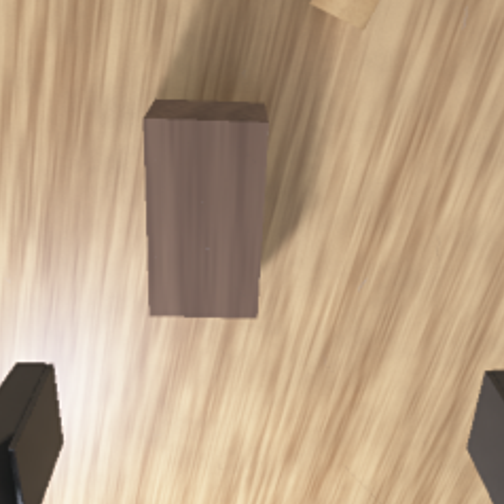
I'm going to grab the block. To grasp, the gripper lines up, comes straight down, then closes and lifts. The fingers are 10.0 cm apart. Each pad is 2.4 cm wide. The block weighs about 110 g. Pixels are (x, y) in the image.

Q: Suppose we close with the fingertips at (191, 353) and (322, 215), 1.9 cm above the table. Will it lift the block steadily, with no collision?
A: No
